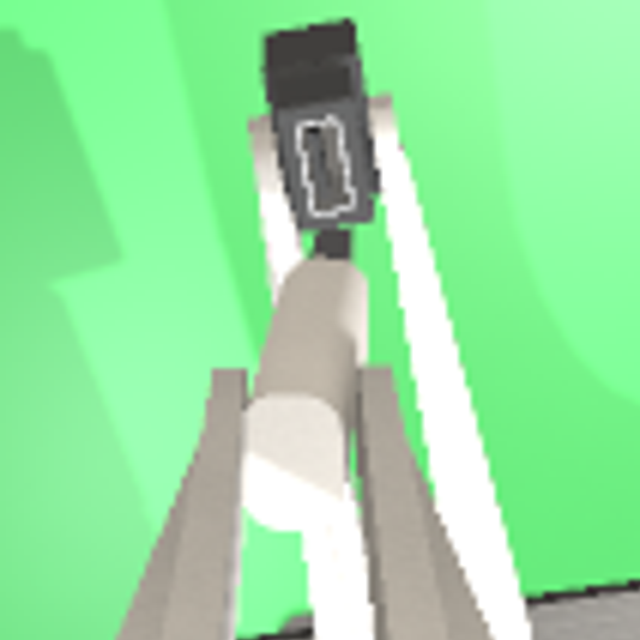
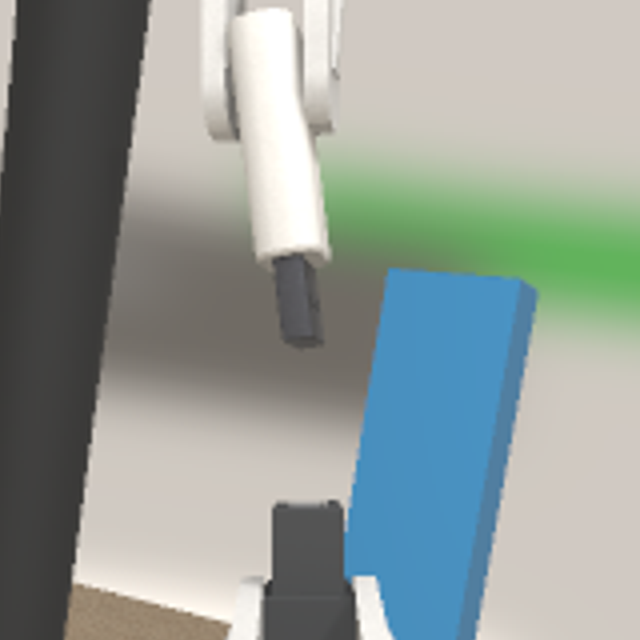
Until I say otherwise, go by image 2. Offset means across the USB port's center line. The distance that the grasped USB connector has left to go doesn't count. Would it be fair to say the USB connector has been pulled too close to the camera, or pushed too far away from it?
pulled

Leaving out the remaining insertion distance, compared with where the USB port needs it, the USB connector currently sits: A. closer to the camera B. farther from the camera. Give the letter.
A

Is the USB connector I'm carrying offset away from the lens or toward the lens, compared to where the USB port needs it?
It's offset toward the lens.

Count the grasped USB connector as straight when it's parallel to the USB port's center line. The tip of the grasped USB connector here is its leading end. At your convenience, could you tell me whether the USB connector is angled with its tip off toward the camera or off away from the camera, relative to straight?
Toward

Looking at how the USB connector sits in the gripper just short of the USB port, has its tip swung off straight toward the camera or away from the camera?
Its tip has swung 2° toward the camera.

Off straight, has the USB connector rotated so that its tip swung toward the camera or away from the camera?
Toward the camera

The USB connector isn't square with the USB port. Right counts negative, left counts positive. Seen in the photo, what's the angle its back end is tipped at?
7°

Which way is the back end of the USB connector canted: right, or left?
It's canted left.

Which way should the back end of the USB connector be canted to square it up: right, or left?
It should be canted right.
